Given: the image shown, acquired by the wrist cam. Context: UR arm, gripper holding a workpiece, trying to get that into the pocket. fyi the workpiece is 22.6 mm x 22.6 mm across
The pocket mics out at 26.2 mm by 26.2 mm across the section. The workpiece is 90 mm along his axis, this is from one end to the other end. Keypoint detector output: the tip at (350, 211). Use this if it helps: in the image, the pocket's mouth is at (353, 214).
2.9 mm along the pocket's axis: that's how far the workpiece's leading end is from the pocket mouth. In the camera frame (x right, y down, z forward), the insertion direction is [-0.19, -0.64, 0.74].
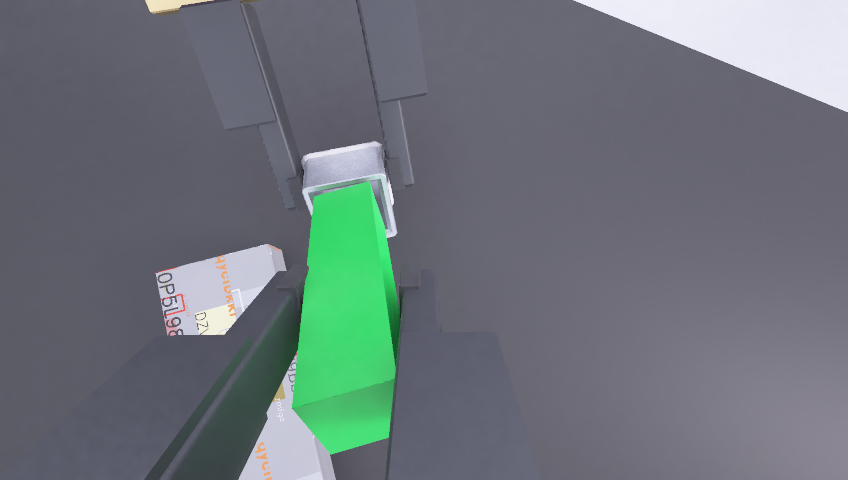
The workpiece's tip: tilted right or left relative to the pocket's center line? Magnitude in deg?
0.7° right
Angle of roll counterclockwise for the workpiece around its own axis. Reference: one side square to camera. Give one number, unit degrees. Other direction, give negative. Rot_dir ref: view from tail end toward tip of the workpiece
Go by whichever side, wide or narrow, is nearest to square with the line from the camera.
+16.2
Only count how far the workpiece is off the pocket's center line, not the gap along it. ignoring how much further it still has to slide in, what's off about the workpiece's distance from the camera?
it's too close
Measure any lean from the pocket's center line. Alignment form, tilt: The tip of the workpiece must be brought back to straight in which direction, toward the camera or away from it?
The tip must be brought back 4.6° toward the camera.
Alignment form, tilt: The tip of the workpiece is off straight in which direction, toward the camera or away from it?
The tip is off straight by 4.6° away from the camera.
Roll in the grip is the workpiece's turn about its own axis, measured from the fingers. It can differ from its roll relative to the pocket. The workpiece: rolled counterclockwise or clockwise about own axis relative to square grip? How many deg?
11.4° counterclockwise
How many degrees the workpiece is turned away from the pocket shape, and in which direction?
5.0° counterclockwise
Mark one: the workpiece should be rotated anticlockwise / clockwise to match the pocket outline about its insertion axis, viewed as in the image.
clockwise
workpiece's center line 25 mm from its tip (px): (352, 247)
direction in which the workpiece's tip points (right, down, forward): [-0.18, -0.58, 0.79]
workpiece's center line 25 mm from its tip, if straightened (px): (353, 252)
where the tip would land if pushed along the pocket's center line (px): (350, 207)
